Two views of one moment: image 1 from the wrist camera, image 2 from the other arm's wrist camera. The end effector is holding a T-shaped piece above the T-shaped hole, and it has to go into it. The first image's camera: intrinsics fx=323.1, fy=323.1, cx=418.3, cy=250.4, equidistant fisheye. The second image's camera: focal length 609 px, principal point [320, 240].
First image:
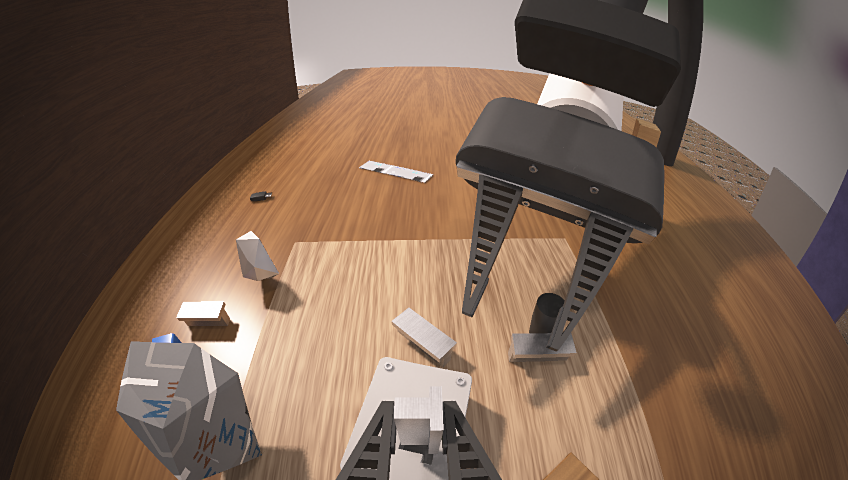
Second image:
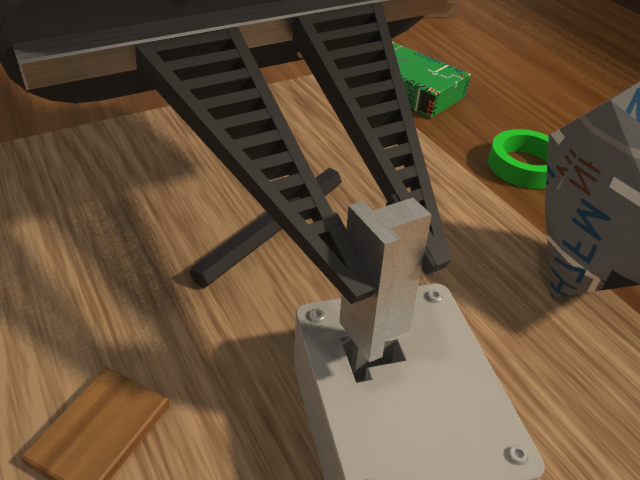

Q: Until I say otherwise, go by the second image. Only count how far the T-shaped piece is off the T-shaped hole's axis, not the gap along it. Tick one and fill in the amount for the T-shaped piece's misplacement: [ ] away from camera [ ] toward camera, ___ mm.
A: Toward camera, 1 mm

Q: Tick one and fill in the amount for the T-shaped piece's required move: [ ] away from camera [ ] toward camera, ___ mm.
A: Away from camera, 1 mm

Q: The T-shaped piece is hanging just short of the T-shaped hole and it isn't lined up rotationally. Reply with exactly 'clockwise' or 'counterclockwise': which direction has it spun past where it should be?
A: counterclockwise

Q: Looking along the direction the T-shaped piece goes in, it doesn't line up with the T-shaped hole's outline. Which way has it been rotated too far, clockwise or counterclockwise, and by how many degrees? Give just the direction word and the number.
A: counterclockwise 14

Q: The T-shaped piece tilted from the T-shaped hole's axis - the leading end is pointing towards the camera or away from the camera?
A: Towards

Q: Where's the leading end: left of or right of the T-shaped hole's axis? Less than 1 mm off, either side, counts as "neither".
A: neither

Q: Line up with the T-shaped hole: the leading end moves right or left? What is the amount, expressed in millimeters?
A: 0 mm

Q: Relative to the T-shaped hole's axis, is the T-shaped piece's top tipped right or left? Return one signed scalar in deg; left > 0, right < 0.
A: 2

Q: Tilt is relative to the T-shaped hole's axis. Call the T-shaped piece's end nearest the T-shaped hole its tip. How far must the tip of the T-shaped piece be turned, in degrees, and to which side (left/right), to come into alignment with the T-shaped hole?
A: 2 degrees, left
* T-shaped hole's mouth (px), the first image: [417, 445]
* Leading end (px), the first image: [419, 437]
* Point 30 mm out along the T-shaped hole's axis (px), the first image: [417, 423]
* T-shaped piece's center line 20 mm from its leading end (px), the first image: [418, 423]
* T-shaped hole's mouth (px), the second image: [374, 353]
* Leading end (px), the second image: [378, 331]
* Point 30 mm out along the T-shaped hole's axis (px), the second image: [389, 273]
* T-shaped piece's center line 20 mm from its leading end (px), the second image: [386, 272]
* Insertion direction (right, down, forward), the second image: [-0.05, 0.74, 0.67]
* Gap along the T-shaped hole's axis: 10 mm
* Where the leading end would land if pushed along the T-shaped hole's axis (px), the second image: [373, 356]
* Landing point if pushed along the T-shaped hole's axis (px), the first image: [419, 443]

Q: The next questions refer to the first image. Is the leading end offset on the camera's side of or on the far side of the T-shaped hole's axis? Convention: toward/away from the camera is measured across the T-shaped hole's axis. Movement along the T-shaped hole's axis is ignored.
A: Far side

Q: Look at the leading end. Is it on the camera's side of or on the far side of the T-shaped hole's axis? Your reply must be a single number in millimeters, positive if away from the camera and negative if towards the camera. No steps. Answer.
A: 1
